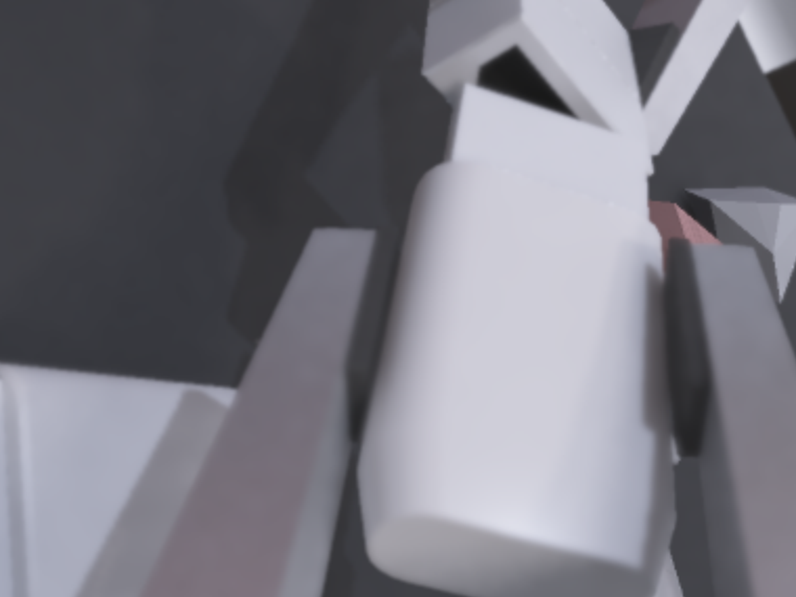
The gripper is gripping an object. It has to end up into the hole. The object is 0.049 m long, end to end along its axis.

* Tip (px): (544, 136)
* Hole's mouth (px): (542, 127)
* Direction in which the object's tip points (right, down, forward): [0.05, -0.61, 0.79]
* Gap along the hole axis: 1.8 mm
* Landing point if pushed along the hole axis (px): (543, 126)
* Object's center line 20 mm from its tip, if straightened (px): (551, 267)

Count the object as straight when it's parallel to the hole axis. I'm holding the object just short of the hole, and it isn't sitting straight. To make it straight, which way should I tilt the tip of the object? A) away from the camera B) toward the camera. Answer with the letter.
A

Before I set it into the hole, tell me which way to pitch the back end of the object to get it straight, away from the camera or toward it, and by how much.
Toward the camera by 3°

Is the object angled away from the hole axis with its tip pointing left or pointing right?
Right

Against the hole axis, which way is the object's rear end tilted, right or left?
Left

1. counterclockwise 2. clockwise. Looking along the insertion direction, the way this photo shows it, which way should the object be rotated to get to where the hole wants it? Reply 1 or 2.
2

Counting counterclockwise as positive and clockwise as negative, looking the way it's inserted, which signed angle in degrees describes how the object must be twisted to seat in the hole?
-35°
